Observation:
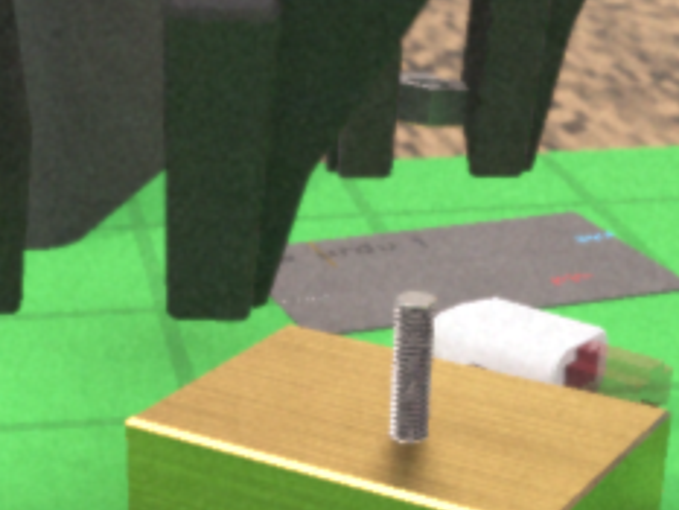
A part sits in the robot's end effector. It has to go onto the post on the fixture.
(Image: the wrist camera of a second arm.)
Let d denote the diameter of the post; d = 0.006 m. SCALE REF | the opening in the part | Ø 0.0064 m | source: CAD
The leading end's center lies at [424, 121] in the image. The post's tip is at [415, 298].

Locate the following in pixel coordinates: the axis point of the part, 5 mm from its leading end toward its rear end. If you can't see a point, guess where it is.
[430, 82]
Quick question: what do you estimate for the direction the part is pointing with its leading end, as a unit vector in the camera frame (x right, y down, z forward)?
[-0.11, 0.90, 0.43]
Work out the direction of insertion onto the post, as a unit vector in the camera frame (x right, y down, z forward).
[0.01, 0.87, 0.49]
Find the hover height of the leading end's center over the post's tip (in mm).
27.5 mm
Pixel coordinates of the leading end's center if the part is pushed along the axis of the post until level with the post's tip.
[414, 317]
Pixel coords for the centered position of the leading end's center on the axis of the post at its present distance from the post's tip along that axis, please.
[425, 106]
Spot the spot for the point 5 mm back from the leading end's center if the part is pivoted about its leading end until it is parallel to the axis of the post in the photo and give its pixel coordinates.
[426, 83]
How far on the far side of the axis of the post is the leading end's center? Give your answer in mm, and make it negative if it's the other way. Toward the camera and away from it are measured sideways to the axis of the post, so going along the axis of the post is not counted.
-7.5
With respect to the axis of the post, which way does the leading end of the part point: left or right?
left
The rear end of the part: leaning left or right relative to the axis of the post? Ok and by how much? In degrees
right, 6 degrees
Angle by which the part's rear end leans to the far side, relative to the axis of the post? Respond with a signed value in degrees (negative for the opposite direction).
5
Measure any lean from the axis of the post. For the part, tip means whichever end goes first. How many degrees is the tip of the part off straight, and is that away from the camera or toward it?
5°, toward the camera
